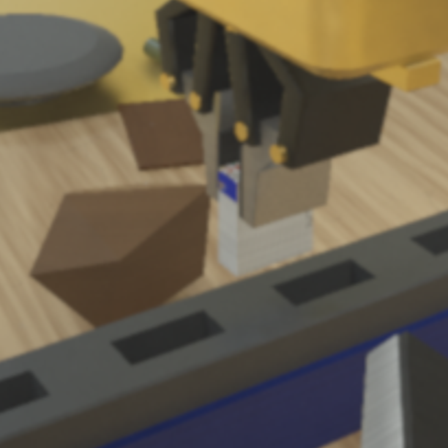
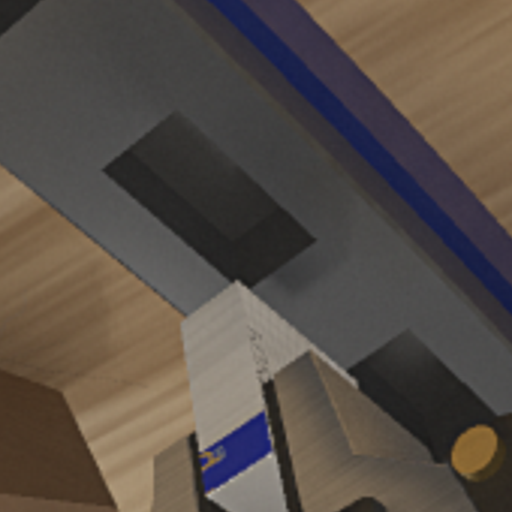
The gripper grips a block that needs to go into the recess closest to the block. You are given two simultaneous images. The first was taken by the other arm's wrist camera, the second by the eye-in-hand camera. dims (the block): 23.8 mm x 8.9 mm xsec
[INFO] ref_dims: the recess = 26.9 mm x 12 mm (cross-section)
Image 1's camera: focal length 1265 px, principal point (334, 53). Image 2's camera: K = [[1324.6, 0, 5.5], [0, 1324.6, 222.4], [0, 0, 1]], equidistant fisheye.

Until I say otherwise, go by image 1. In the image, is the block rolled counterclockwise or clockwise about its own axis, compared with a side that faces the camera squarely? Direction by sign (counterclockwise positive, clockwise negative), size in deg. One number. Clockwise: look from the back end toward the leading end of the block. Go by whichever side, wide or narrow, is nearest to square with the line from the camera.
34
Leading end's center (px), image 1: (266, 256)
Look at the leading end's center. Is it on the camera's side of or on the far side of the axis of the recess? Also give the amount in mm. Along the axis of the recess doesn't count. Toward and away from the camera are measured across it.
Camera's side, 4.5 mm
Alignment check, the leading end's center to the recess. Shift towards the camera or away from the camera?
Away
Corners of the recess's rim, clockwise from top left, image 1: (270, 286), (351, 258), (376, 277), (295, 306)
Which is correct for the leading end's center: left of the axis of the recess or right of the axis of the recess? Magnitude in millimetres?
Left, 15.7 mm
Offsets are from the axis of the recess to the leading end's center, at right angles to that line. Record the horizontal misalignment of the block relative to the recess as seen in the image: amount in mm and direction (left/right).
15.7 mm left
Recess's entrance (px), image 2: (212, 206)
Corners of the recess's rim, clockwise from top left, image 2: (100, 169), (177, 108), (317, 240), (243, 293)
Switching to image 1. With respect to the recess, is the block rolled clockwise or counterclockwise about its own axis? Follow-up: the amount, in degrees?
Counterclockwise, 1 deg
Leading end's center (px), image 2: (271, 352)
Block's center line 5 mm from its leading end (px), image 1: (266, 240)
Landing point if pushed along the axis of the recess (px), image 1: (265, 290)
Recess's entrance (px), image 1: (324, 281)
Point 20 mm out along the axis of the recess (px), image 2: (235, 314)
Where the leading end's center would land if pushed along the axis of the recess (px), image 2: (258, 298)
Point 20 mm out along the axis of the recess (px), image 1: (325, 216)
